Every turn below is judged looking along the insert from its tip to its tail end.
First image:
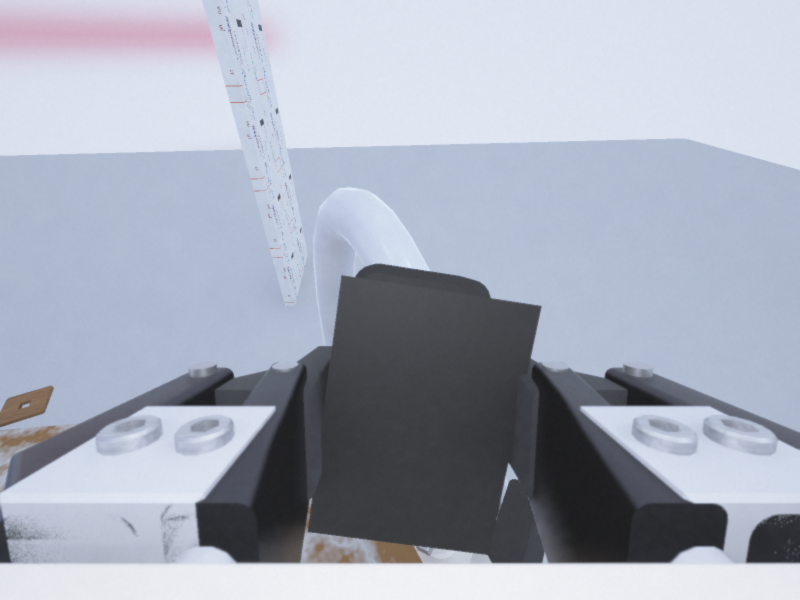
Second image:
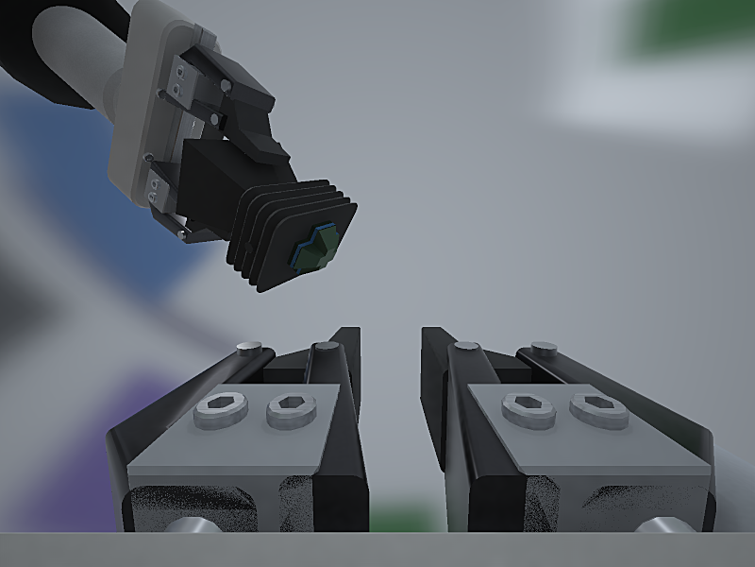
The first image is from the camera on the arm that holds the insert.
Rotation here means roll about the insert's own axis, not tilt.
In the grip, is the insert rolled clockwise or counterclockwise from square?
Counterclockwise

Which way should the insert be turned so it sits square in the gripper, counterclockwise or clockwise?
Clockwise
